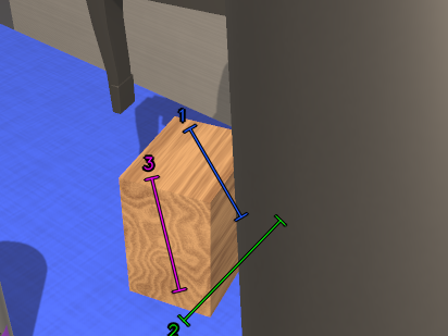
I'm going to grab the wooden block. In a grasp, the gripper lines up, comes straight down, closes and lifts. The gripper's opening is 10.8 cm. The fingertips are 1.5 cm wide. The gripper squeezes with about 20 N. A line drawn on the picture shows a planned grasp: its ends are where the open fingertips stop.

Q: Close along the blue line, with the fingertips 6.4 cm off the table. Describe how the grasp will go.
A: It slips out as the fingers close.
